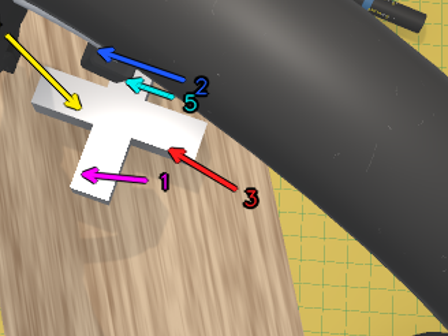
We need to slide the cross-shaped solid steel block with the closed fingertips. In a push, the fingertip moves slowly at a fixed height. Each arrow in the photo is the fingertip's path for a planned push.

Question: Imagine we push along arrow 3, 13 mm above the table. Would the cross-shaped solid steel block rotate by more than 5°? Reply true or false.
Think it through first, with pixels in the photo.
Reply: The push goes from (234, 188) to (171, 150).
In the photo, it goes mostly left.
The center of mass is at (119, 116).
The push's line passes through the center of mass.
Pushing left, through the center of mass, slides it with almost no turn.
Answer: false
